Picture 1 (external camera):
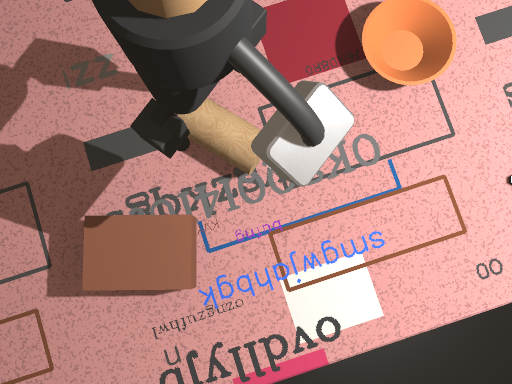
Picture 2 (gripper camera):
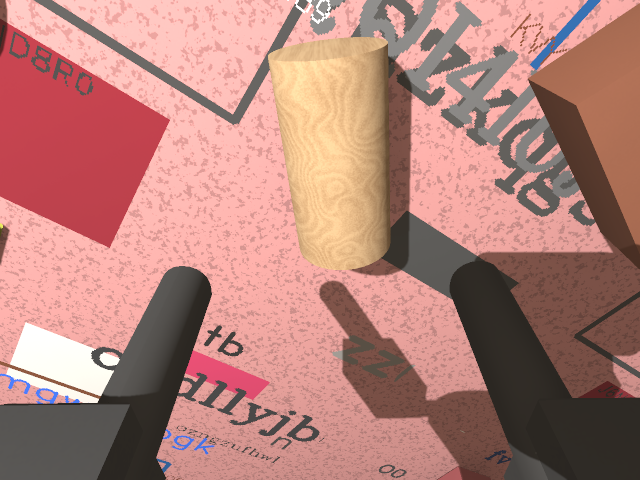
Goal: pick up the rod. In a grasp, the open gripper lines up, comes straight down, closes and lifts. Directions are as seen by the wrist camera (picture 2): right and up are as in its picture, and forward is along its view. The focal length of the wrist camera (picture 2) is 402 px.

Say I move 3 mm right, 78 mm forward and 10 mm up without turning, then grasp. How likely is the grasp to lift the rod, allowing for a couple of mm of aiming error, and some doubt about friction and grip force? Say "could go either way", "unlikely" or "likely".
unlikely

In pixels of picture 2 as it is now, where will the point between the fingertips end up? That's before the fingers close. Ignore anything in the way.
(331, 244)

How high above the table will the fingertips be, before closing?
12 mm
